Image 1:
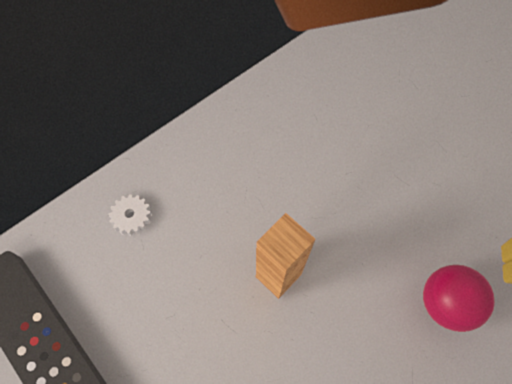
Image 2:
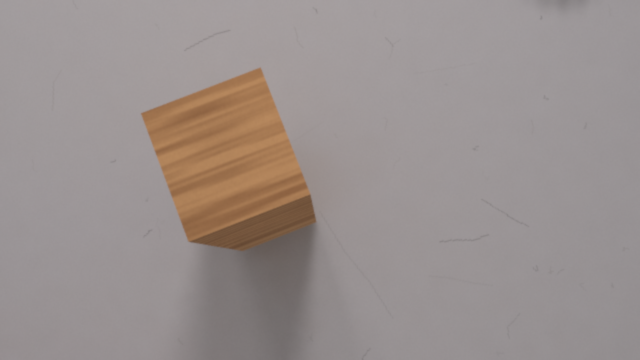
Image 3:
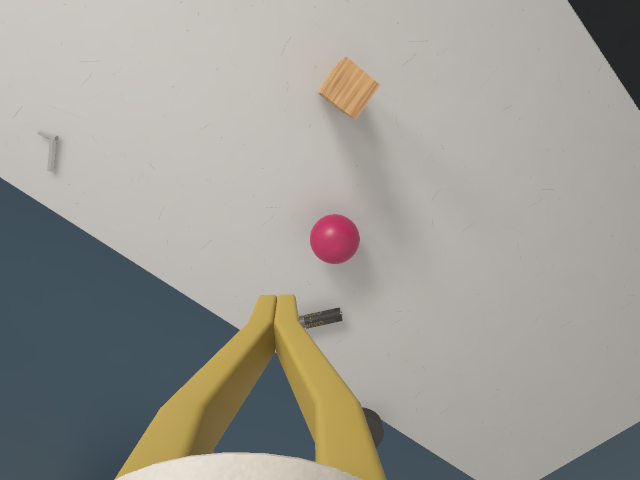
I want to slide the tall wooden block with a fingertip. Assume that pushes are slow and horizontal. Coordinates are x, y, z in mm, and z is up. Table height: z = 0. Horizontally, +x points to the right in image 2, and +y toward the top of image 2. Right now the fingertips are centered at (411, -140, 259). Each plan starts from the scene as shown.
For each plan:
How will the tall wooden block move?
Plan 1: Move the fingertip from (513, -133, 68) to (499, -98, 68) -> It starts to tip over.
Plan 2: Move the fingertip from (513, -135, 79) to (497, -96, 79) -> It starts to tip over.
